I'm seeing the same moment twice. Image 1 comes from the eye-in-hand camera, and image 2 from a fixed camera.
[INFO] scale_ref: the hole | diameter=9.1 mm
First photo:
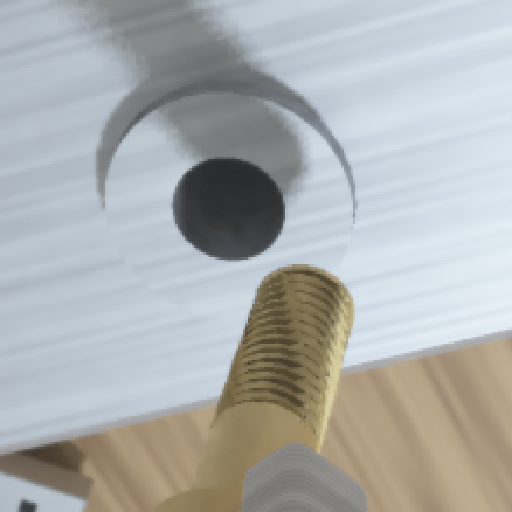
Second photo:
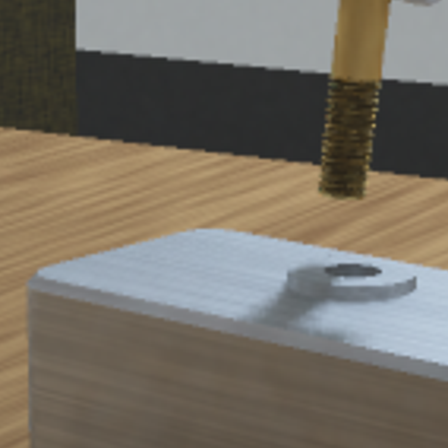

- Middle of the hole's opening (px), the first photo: [228, 209]
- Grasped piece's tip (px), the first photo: [305, 305]
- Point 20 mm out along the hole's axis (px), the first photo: [194, 334]
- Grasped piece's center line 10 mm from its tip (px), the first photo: [283, 379]
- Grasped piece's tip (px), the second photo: [341, 194]
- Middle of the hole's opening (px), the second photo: [352, 270]
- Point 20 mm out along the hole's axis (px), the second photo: [356, 141]
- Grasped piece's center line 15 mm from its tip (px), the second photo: [353, 98]
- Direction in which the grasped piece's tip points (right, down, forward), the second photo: [-0.09, 0.92, 0.37]
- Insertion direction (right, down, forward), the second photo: [0.00, 0.94, 0.35]
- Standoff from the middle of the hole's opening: 10.3 mm
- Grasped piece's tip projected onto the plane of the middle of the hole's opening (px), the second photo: [339, 259]
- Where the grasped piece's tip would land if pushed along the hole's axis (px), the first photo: [317, 243]
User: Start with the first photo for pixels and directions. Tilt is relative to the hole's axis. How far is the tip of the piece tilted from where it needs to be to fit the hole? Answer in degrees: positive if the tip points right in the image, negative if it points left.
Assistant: +3°
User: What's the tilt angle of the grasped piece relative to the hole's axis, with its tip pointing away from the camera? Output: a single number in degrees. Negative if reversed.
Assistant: -4
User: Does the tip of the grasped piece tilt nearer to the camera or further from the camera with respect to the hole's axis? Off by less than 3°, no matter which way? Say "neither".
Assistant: Nearer
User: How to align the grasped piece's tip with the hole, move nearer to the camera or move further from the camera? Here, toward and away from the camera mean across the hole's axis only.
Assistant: Nearer
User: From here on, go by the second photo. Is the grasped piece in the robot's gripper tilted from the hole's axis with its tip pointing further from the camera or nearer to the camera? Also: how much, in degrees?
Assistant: Further, 1°
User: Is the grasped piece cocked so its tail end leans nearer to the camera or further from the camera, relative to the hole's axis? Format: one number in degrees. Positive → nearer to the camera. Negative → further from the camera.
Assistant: 1
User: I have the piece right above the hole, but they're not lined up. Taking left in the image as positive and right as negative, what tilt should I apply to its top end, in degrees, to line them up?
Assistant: 5°
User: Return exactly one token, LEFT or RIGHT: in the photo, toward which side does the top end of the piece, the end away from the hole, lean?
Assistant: RIGHT
